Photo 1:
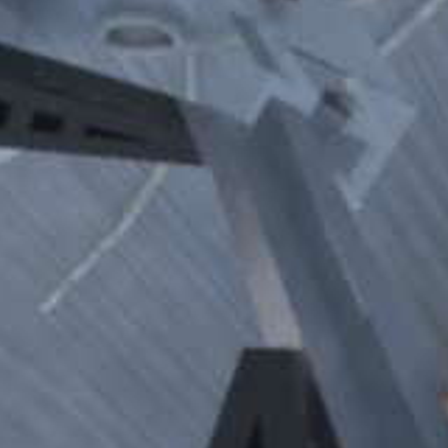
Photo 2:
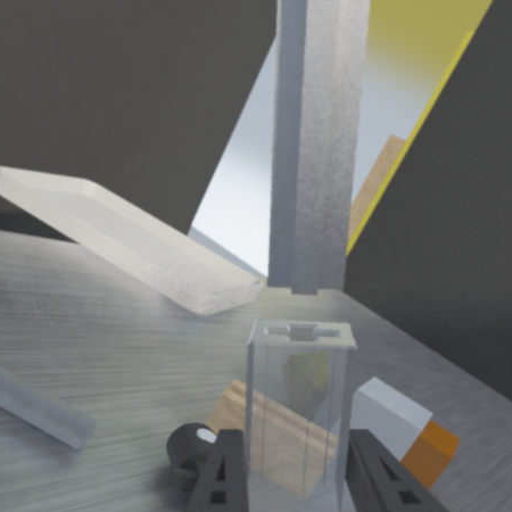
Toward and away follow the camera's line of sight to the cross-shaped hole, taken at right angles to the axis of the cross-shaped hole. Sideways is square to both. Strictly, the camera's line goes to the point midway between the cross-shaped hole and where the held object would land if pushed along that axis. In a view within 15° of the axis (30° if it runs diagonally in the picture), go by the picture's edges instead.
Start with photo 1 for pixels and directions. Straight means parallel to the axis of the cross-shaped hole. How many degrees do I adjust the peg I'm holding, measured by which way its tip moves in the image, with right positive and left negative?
-2.2°
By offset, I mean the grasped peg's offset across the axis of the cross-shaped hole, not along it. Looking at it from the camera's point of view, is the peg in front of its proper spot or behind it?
front
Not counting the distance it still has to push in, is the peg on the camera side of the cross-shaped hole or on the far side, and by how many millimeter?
On the camera side, 9 mm.
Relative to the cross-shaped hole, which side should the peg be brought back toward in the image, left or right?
Right
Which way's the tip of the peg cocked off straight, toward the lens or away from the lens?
Away
